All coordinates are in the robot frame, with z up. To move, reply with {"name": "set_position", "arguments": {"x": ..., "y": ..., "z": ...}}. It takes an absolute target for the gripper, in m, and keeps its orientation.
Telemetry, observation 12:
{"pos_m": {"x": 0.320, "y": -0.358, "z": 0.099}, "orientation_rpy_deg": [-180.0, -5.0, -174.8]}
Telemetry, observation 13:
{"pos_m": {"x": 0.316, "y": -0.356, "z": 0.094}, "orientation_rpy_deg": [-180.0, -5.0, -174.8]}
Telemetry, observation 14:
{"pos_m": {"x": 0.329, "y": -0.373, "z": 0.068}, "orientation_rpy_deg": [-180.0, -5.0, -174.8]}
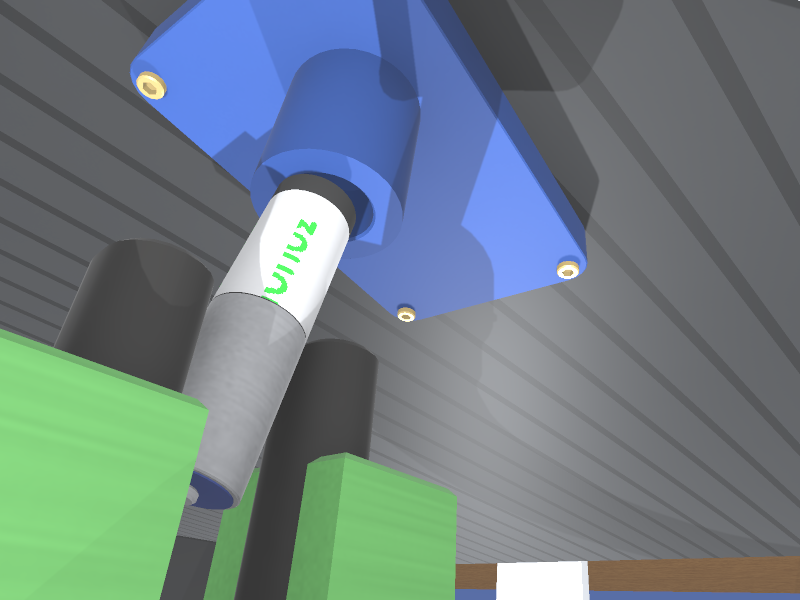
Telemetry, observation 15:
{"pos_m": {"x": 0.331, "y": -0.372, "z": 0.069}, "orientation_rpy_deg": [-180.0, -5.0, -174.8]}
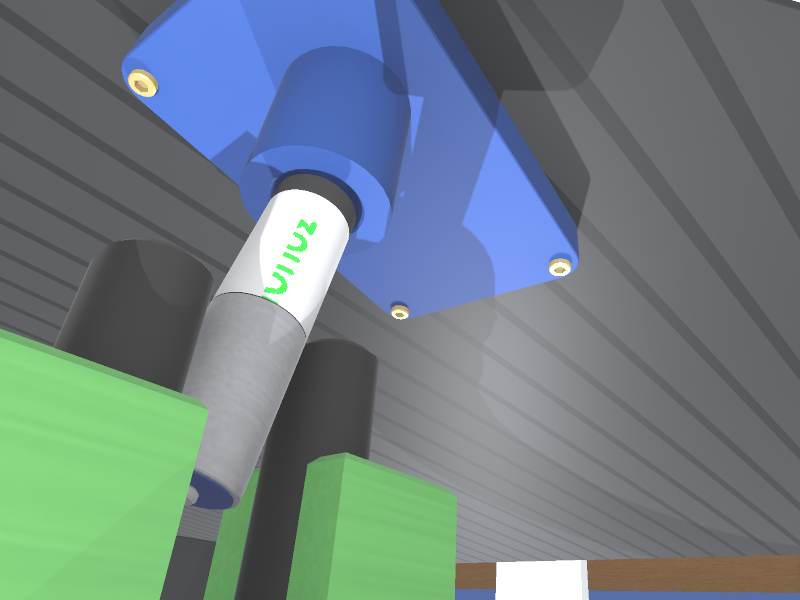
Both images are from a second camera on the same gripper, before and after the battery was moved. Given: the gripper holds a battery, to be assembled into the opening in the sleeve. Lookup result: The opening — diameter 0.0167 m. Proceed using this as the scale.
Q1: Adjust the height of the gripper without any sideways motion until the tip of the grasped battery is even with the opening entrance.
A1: {"name": "set_position", "arguments": {"x": 0.331, "y": -0.372, "z": 0.066}}
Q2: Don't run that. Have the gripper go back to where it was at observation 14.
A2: {"name": "set_position", "arguments": {"x": 0.329, "y": -0.373, "z": 0.068}}
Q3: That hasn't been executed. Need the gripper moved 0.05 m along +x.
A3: {"name": "set_position", "arguments": {"x": 0.381, "y": -0.372, "z": 0.069}}
